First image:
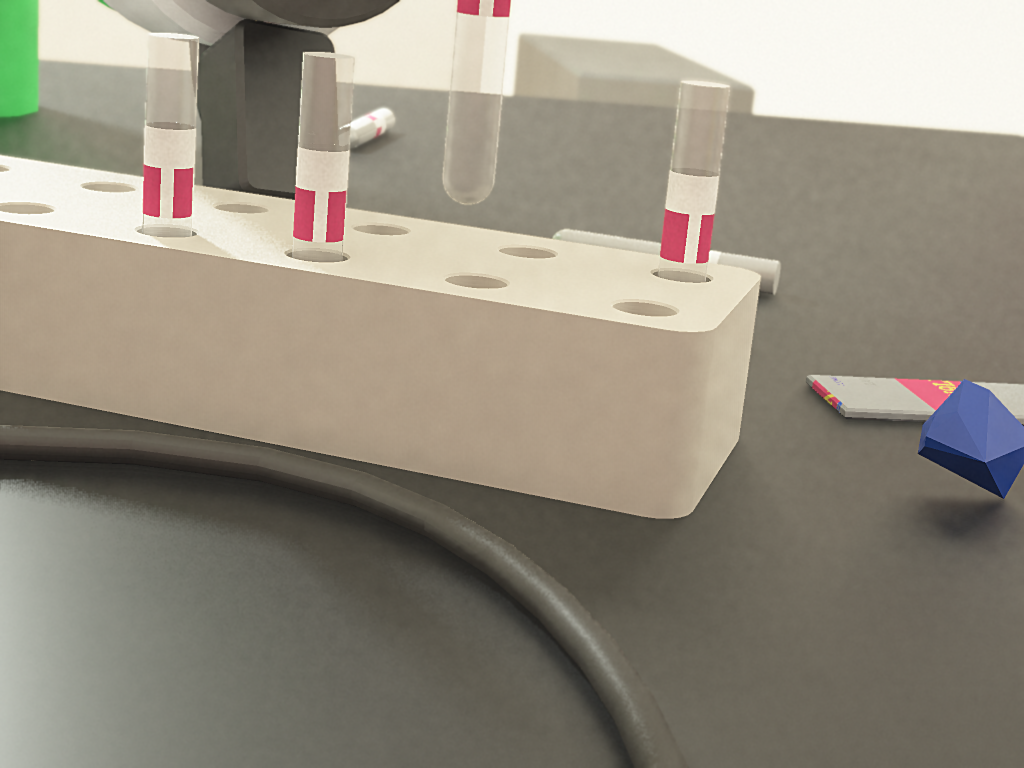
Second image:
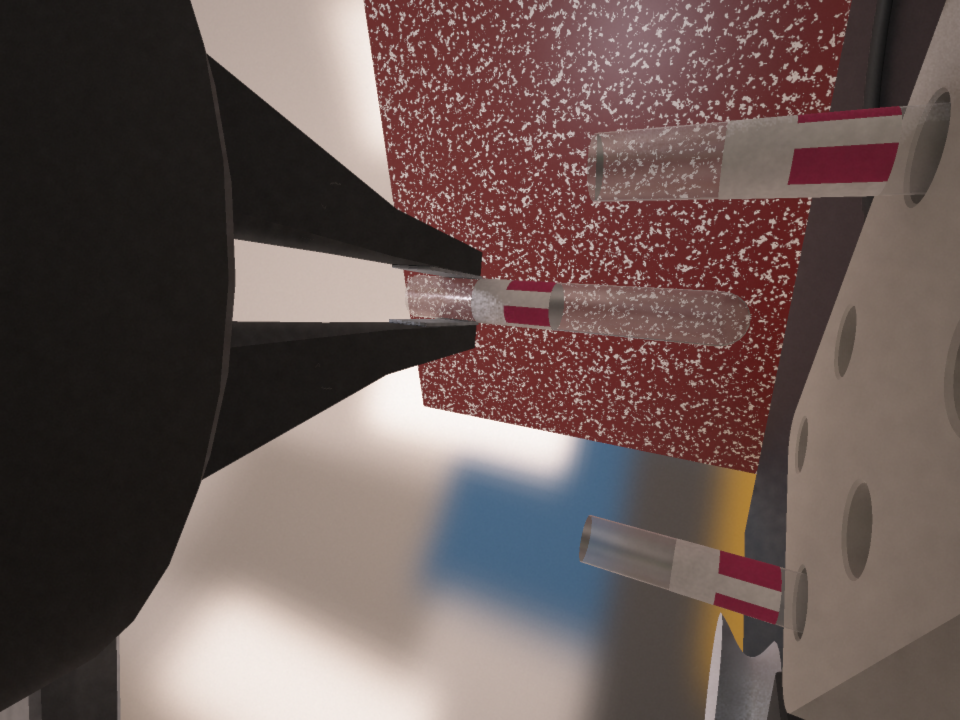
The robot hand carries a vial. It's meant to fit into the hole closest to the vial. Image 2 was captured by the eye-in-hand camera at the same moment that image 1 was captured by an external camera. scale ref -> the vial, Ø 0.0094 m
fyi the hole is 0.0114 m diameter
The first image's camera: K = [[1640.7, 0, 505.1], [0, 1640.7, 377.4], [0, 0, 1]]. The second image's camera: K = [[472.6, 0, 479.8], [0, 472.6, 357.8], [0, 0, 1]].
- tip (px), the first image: [466, 203]
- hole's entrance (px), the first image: [476, 280]
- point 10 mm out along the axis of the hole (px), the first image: [481, 226]
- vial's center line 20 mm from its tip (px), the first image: [476, 91]
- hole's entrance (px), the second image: [844, 341]
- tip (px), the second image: [749, 321]
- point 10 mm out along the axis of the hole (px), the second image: [771, 335]
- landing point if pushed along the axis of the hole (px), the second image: [850, 329]
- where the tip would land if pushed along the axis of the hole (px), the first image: [460, 277]
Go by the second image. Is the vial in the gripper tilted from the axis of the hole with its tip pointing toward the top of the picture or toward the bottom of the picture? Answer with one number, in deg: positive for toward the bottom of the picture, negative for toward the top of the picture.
-0.2
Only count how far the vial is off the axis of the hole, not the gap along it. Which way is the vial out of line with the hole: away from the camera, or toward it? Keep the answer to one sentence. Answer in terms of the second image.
It is out of line toward the camera.
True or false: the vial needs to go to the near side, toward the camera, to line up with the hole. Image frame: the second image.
False
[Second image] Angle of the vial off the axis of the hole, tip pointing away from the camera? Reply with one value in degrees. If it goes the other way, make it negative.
-0.3
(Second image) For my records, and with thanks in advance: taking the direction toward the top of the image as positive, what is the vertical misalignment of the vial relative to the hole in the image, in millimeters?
+2.0 mm
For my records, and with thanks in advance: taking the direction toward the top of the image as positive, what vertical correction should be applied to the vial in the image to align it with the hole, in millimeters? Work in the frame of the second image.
-2.0 mm
